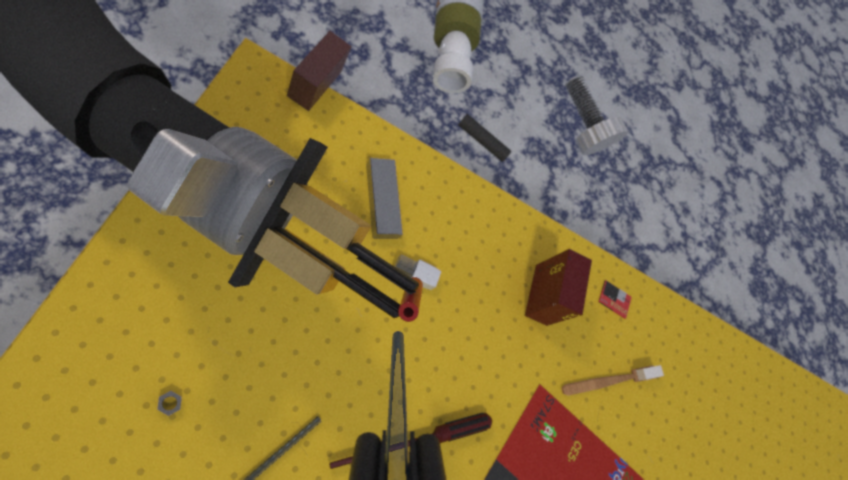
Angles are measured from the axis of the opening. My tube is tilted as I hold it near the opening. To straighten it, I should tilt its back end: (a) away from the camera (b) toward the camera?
a
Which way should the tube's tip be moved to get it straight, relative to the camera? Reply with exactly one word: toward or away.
toward
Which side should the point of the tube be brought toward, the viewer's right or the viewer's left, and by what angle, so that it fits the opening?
The viewer's right, 3°
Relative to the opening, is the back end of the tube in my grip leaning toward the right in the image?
Yes
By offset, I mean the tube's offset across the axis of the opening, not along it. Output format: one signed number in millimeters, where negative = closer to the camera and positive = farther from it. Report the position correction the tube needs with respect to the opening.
6.5
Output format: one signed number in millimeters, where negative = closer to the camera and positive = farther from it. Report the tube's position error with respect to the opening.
-6.5
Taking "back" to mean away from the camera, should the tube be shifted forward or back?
back
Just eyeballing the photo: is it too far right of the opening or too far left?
It's too far left.
